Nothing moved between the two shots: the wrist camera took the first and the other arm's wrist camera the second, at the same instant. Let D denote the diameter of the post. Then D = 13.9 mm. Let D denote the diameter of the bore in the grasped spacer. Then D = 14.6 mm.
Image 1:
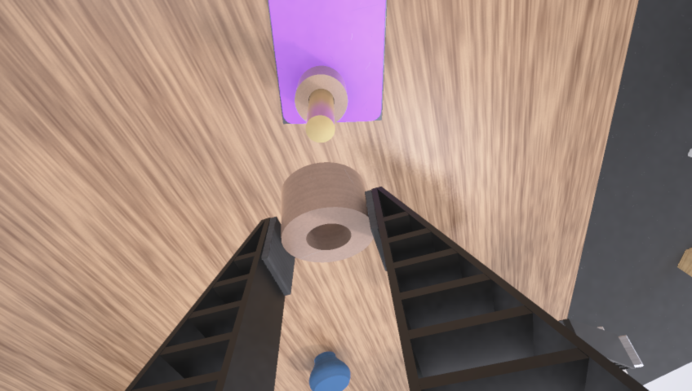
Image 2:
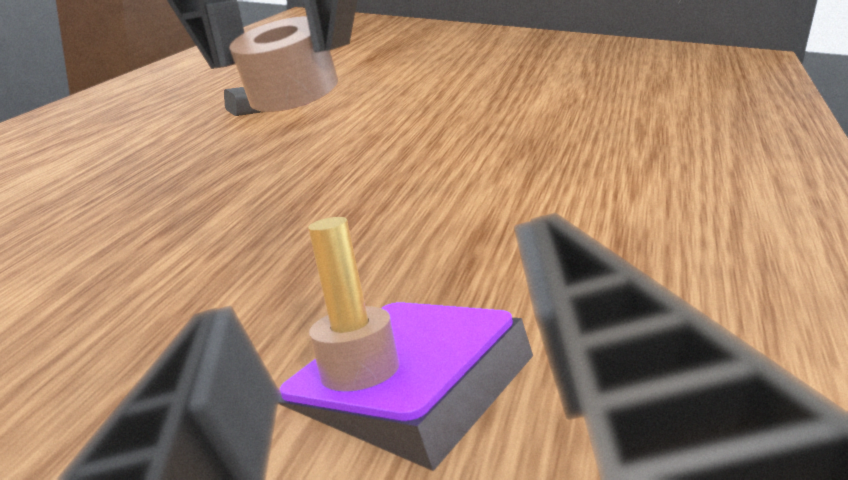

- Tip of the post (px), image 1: [320, 129]
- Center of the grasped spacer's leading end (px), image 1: [323, 192]
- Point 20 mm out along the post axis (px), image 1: [319, 148]
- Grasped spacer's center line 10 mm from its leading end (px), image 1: [326, 214]
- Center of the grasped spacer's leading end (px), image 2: [294, 91]
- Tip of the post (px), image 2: [327, 223]
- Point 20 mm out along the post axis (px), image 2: [315, 168]
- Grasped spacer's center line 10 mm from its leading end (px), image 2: [285, 63]
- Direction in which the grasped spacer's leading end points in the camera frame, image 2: [0.22, 0.82, 0.53]
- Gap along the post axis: 47.6 mm
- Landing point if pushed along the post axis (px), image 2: [324, 227]
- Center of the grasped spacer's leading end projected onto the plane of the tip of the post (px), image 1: [324, 137]
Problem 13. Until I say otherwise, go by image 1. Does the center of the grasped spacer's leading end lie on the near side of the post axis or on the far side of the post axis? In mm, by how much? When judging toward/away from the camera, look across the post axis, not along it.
Far side, 3.9 mm
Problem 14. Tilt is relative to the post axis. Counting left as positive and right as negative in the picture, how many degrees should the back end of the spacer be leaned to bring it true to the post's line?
6°
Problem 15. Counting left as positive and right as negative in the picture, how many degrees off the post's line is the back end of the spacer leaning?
-6°
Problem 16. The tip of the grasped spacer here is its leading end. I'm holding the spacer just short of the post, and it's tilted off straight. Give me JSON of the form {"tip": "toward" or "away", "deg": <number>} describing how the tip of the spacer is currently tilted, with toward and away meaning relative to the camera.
{"tip": "toward", "deg": 13}
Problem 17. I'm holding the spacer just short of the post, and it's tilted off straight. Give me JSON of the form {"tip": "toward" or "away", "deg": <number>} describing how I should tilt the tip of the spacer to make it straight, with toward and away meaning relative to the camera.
{"tip": "away", "deg": 13}
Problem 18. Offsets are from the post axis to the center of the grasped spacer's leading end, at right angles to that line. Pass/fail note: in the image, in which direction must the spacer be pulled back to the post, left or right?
Left
